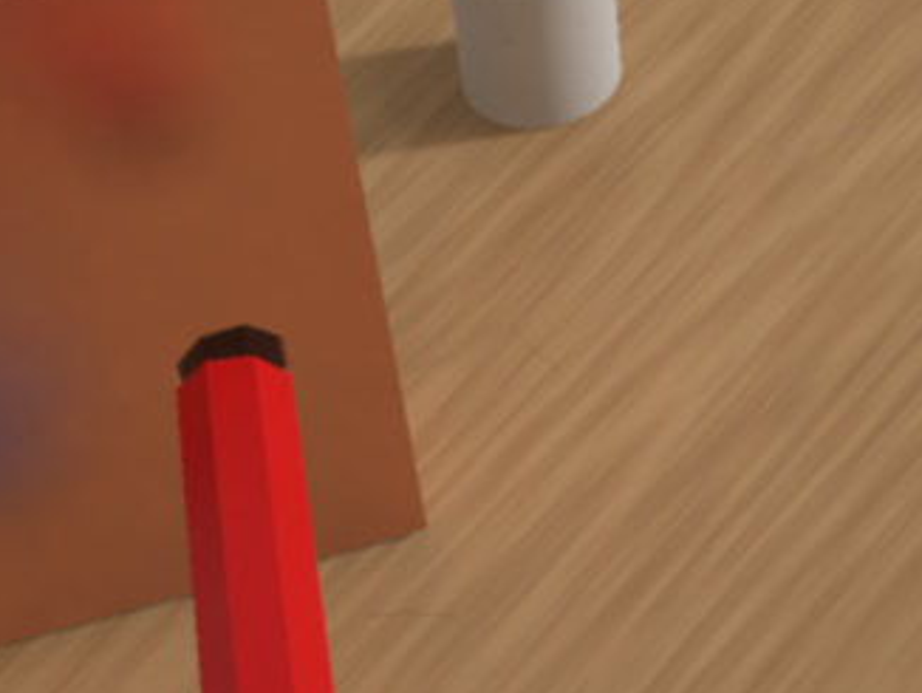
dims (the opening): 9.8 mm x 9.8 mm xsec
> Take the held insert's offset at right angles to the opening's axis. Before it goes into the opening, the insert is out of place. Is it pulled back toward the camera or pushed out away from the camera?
Pulled back

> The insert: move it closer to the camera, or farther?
Farther

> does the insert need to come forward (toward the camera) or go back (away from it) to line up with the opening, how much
back, 16 mm

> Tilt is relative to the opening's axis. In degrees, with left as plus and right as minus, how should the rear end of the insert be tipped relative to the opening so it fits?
-9°

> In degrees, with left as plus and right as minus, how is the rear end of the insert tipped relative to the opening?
+9°
